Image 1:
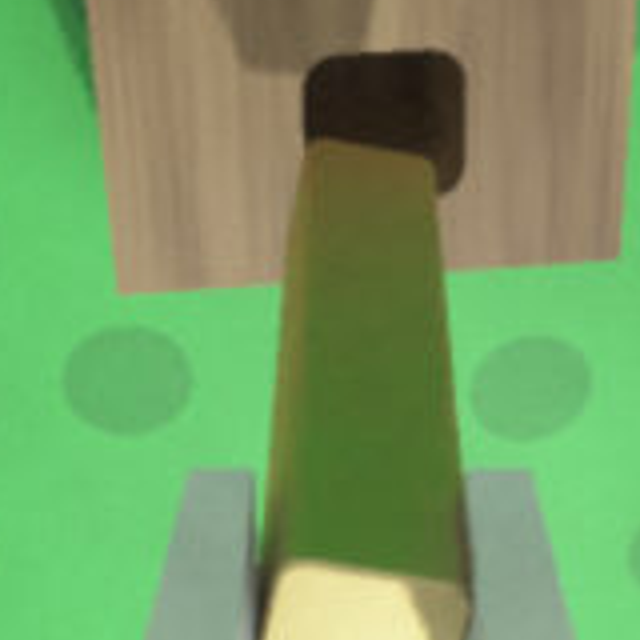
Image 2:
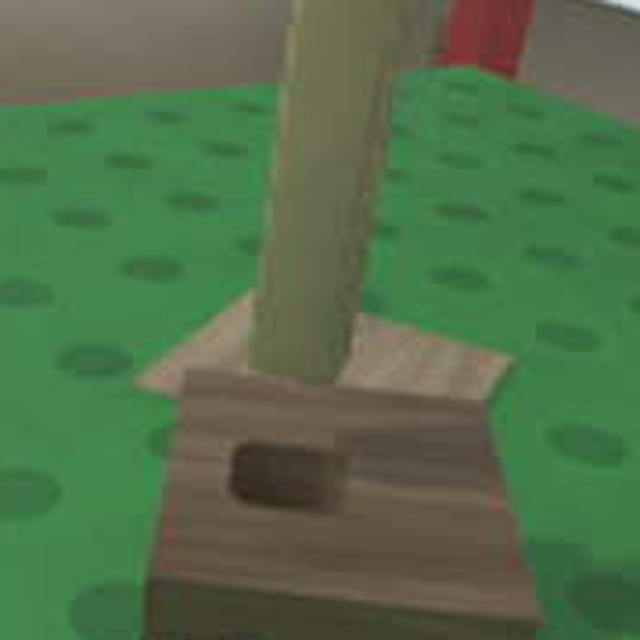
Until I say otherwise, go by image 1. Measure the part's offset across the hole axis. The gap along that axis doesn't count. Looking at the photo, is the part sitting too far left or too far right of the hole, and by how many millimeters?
Too far left, 5.8 mm
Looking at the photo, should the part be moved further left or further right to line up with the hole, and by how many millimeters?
Further right, 5.8 mm
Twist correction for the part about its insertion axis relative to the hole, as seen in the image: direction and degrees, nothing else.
counterclockwise 13°
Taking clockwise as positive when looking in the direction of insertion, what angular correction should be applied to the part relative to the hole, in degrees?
-13°
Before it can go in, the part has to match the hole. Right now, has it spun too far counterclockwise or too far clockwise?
clockwise
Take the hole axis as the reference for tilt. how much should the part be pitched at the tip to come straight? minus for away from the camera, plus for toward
+2°
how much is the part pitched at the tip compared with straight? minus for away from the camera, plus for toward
-2°
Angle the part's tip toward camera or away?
toward
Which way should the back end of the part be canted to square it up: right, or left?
It should be canted right.
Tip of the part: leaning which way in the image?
Right
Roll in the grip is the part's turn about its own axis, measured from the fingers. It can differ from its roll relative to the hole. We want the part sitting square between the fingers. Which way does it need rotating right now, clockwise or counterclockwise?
It needs rotating counterclockwise, by 12°.
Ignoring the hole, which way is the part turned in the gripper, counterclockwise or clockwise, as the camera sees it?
It's turned clockwise in the gripper.
